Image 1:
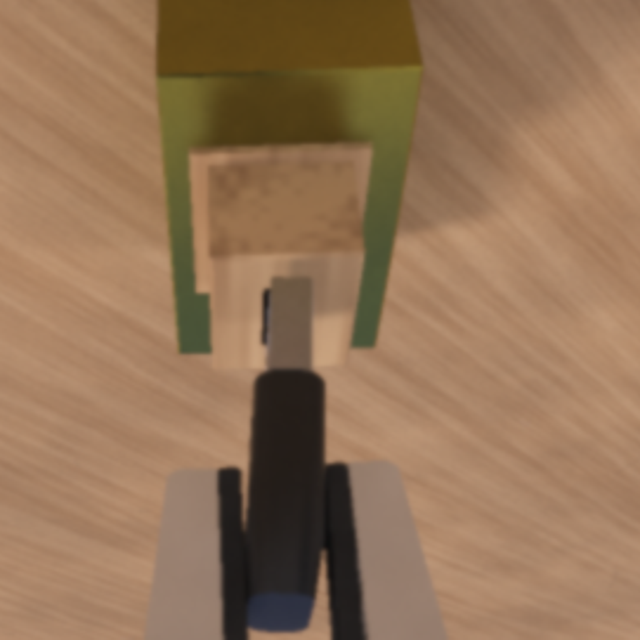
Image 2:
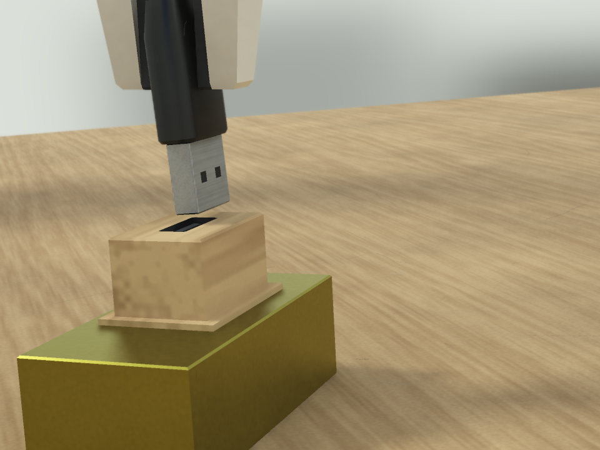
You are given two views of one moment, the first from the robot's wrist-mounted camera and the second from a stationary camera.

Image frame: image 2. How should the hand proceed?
Tilt the gripped connector's tail end 3.6° to the right, pivoting on its tip. Shift the gripped connector 2.7 mm to the left and 4.4 mm toward the viewer. Then slide it straight in.

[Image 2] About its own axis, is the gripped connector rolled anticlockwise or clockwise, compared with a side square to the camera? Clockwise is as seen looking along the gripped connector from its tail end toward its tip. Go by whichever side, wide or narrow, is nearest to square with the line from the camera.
clockwise
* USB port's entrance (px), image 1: (283, 317)
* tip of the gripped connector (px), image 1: (289, 306)
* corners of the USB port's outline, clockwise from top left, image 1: (262, 288), (308, 286), (303, 344), (260, 345)
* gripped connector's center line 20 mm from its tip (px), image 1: (285, 471)
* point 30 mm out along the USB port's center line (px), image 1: (296, 563)
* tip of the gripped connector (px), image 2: (203, 208)
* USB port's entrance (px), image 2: (188, 224)
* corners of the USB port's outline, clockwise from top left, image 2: (157, 231), (192, 217), (218, 217), (184, 231)
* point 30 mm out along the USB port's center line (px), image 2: (175, 42)
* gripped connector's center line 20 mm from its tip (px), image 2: (187, 90)
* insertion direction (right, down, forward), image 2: [0.05, 0.98, 0.18]
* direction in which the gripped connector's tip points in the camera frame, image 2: [0.12, 0.98, 0.16]
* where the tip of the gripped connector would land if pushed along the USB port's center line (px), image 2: (204, 218)
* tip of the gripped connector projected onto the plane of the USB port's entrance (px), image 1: (288, 292)
